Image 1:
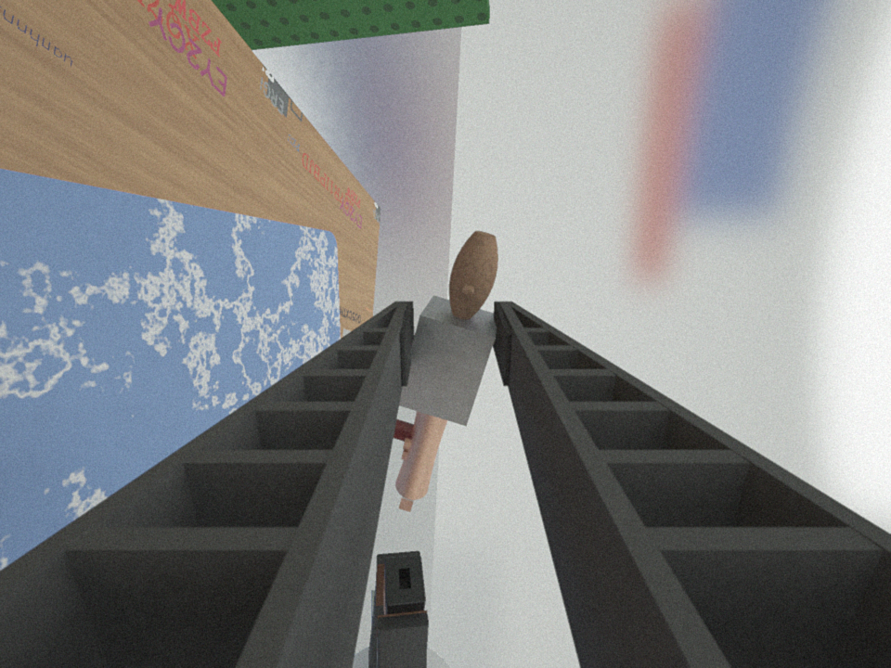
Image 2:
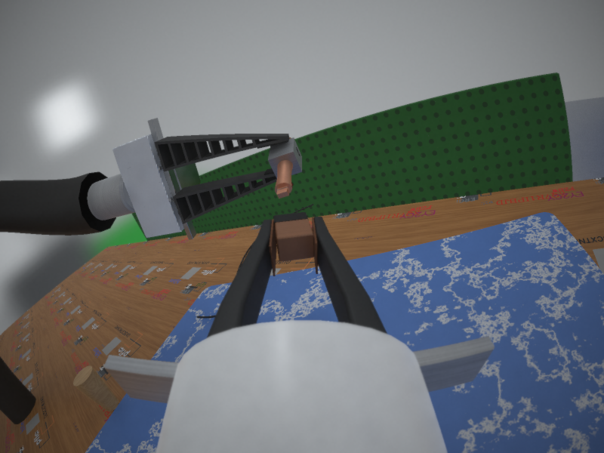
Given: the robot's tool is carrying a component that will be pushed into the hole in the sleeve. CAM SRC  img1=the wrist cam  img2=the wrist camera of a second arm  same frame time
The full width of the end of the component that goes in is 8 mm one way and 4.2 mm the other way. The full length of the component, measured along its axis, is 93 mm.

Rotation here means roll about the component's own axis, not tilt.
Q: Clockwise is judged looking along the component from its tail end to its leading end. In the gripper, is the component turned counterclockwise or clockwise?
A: Clockwise
